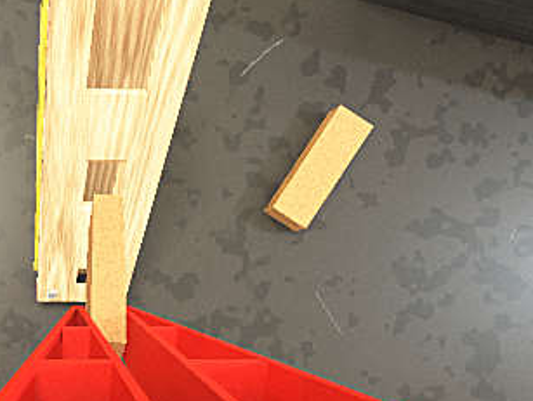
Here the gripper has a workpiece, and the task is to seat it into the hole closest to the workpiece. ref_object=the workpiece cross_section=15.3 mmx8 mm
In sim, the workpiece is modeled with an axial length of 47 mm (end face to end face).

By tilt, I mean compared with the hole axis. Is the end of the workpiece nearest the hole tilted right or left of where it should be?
right
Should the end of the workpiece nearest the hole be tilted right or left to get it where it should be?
left
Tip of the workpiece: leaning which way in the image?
Right
